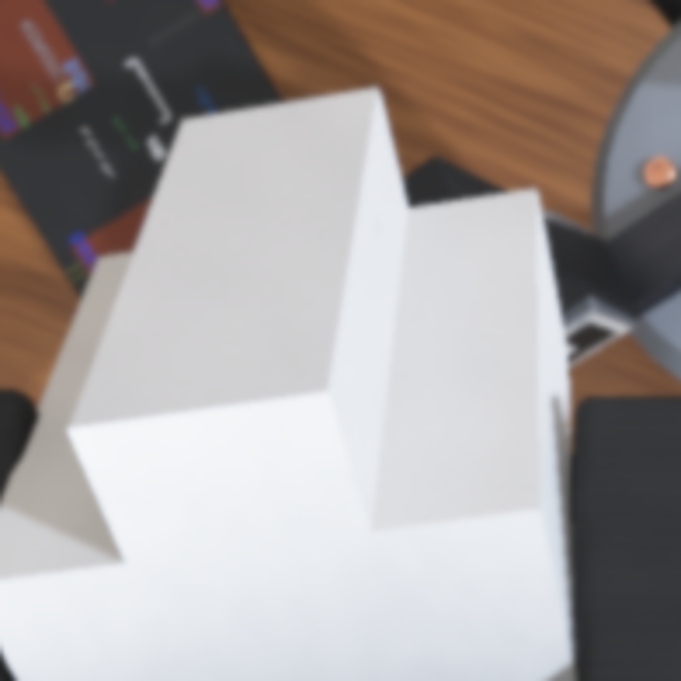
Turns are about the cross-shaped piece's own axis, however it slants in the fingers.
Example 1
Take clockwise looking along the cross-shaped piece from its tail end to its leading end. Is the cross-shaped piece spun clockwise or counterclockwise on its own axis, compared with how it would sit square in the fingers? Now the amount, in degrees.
11 deg counterclockwise
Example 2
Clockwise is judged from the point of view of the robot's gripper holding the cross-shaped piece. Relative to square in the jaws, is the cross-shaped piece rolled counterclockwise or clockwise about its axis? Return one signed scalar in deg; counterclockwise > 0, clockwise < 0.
11
